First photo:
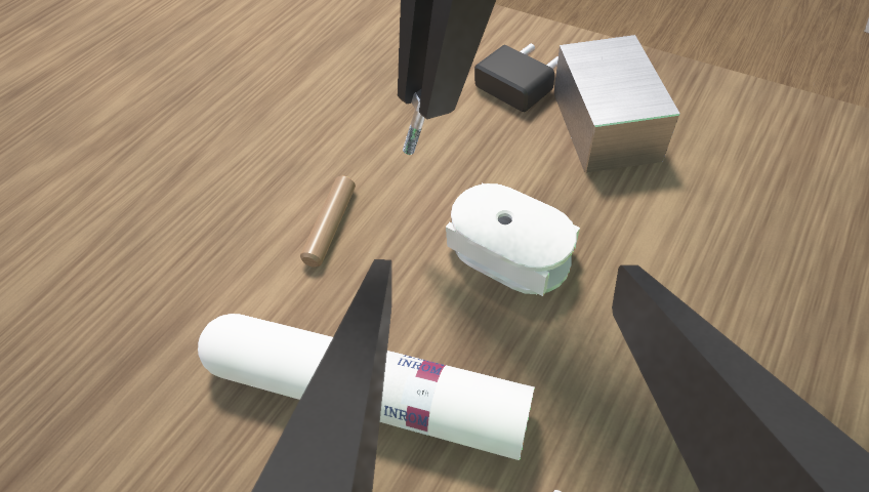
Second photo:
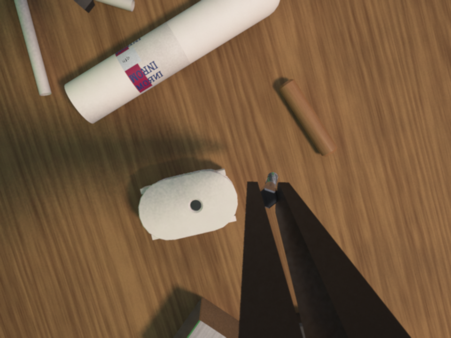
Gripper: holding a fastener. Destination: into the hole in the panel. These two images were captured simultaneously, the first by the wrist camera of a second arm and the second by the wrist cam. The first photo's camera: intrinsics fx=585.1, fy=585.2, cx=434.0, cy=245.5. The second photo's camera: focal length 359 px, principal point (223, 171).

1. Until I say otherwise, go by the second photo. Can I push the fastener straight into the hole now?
No. Swing the fastener's tail end 13° right and 13° toward the top of the picture, pivoting on its tip. Move the fastener 38.8 mm left and 18.0 mm toward the bottom of the picture. Then push it straight in.
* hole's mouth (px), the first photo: (505, 217)
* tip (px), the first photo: (408, 150)
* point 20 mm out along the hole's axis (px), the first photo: (506, 186)
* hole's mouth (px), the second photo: (195, 205)
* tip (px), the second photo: (272, 176)
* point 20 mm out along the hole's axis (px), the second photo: (193, 212)
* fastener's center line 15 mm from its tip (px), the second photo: (270, 186)
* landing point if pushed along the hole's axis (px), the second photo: (265, 173)
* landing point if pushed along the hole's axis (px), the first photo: (414, 192)

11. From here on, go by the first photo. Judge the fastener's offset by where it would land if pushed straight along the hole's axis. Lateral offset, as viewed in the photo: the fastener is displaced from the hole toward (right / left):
Left

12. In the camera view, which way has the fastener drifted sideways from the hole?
To the left
